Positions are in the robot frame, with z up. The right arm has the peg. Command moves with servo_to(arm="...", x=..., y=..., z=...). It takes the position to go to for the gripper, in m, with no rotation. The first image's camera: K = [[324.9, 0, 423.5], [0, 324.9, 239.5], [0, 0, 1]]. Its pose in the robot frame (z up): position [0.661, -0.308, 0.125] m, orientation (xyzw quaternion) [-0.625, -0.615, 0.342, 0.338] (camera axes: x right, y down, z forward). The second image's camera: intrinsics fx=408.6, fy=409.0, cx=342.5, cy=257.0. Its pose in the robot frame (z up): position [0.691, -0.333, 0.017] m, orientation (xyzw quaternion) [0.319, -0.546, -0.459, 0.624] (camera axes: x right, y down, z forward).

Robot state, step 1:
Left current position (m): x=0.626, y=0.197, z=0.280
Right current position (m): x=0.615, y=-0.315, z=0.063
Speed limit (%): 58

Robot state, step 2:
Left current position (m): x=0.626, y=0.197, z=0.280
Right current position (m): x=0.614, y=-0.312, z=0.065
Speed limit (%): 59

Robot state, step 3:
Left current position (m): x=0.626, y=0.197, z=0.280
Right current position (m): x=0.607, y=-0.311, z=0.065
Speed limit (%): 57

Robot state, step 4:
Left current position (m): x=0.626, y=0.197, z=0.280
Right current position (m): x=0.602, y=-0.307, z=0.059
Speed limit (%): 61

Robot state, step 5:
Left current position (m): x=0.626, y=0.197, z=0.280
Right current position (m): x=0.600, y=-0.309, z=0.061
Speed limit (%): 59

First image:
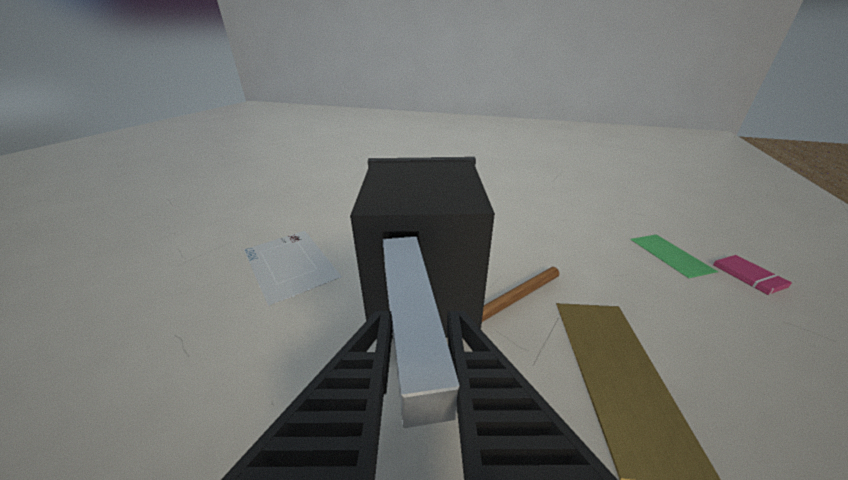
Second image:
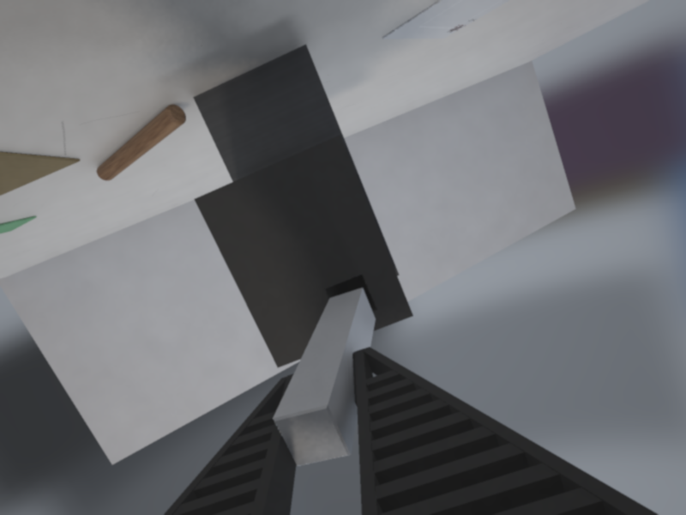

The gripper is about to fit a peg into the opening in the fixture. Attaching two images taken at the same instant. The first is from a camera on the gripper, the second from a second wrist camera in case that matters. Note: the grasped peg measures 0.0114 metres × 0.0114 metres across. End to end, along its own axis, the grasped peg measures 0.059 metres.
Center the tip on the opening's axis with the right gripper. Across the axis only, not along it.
servo_to(arm="right", x=0.600, y=-0.309, z=0.060)
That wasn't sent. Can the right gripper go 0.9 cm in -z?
servo_to(arm="right", x=0.600, y=-0.309, z=0.052)
